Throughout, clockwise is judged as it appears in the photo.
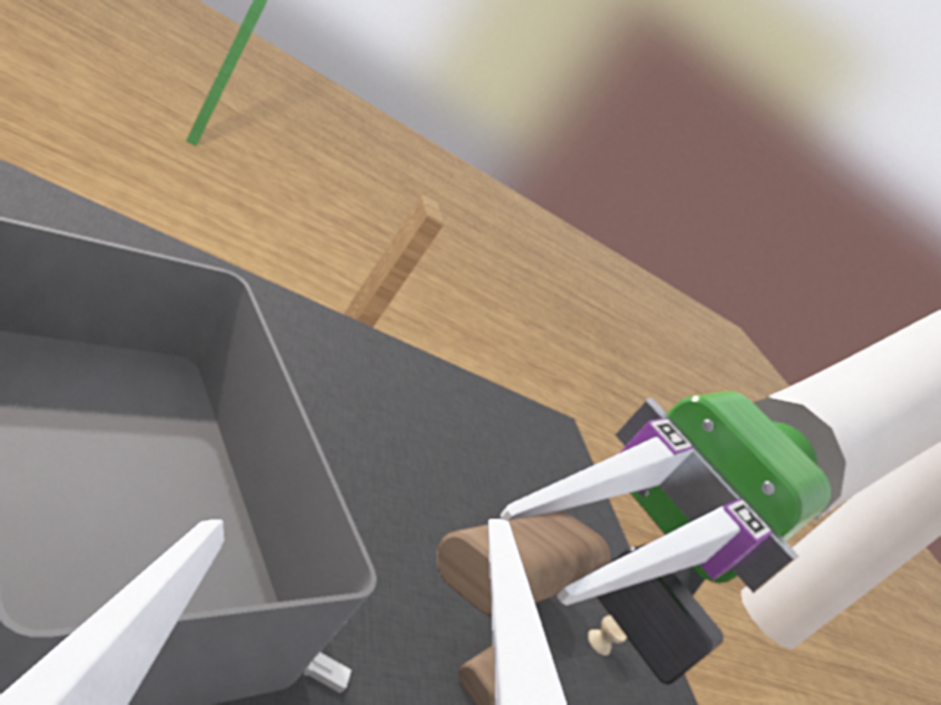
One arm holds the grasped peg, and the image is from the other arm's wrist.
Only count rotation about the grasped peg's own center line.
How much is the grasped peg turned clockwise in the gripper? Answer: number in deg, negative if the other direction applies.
-20

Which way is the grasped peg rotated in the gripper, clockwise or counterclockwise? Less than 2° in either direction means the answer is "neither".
Counterclockwise
